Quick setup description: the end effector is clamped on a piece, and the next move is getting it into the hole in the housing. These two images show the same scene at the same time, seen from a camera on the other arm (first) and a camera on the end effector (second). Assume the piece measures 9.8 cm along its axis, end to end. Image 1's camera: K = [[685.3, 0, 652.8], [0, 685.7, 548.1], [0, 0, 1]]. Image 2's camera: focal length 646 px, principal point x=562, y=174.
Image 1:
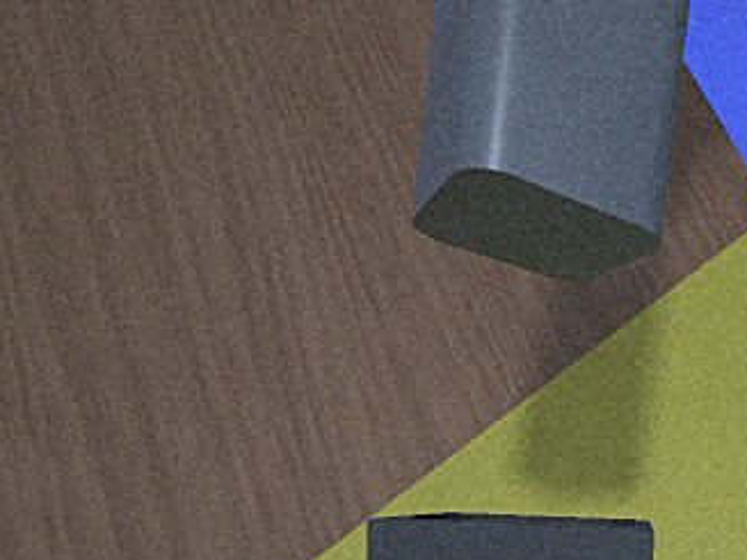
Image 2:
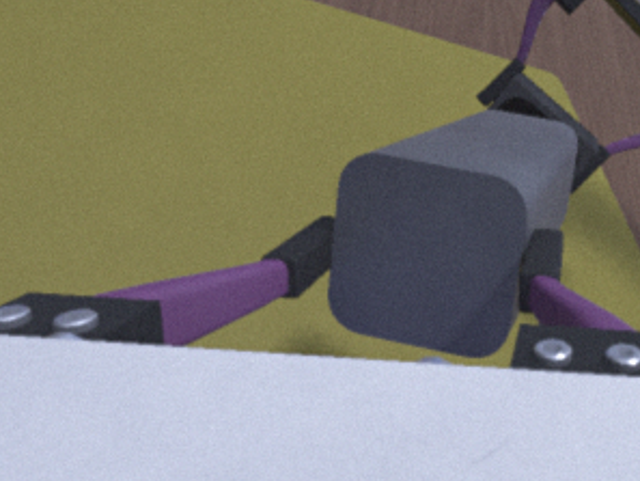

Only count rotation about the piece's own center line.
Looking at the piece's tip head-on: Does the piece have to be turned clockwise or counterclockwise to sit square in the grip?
Clockwise
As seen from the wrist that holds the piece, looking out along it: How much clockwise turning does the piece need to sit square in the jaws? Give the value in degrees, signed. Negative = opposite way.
-7
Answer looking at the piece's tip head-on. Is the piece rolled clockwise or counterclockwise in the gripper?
Counterclockwise
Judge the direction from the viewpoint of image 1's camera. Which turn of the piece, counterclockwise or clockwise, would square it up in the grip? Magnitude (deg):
Clockwise, 7 degrees
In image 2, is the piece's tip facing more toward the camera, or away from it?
Away
